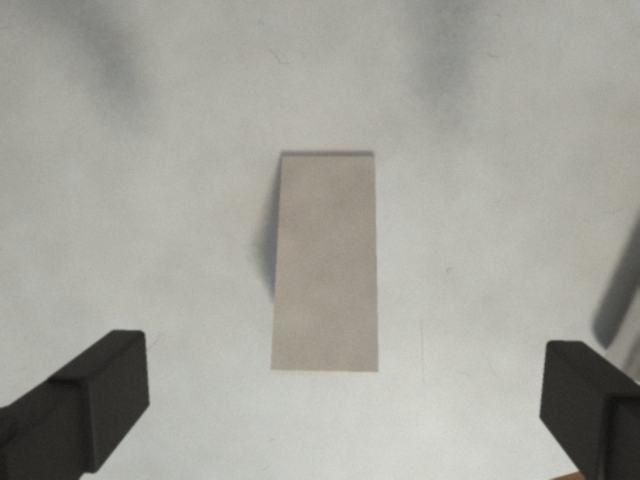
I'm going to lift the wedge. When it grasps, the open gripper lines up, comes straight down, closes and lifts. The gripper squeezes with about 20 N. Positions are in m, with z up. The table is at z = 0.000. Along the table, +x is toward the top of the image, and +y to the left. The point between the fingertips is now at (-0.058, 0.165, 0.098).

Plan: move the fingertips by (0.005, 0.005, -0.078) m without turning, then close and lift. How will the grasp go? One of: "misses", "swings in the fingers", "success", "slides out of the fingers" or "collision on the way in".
success
